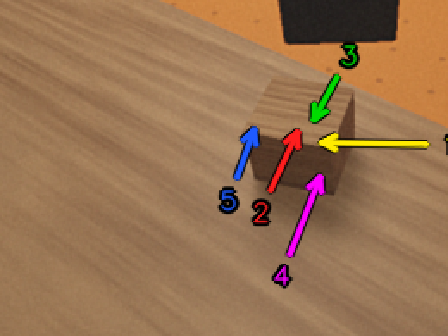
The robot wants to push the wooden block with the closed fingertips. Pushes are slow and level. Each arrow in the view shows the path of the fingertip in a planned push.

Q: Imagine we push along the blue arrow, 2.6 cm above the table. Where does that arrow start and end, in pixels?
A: From (237, 177) to (254, 129)

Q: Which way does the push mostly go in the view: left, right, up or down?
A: up

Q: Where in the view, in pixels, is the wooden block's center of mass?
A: (303, 134)

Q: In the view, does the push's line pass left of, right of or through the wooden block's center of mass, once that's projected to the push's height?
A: Left of it

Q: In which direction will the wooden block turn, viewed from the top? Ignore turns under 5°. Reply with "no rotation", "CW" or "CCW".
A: CW
